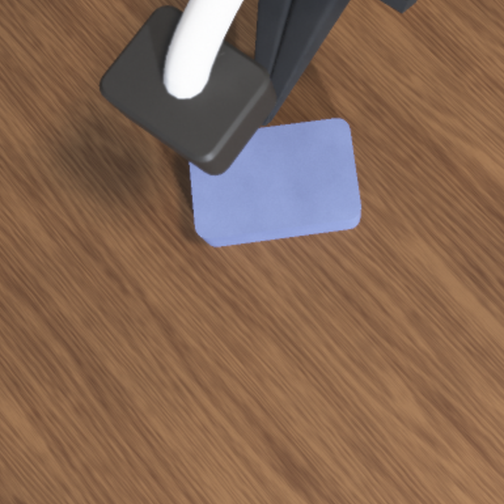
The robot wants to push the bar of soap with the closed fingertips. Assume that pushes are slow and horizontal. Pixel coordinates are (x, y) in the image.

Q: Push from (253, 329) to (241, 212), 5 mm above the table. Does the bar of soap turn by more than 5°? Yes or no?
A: Yes
